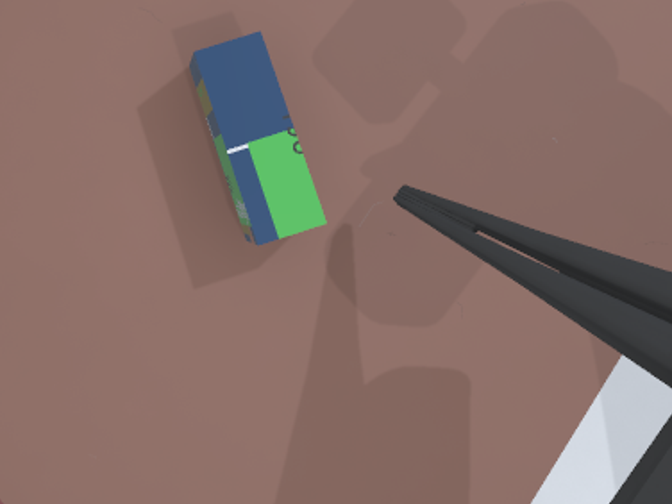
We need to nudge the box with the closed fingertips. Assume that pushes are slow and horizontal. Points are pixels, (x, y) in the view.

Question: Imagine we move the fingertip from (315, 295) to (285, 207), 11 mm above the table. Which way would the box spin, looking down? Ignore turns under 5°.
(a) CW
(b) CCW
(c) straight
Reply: c
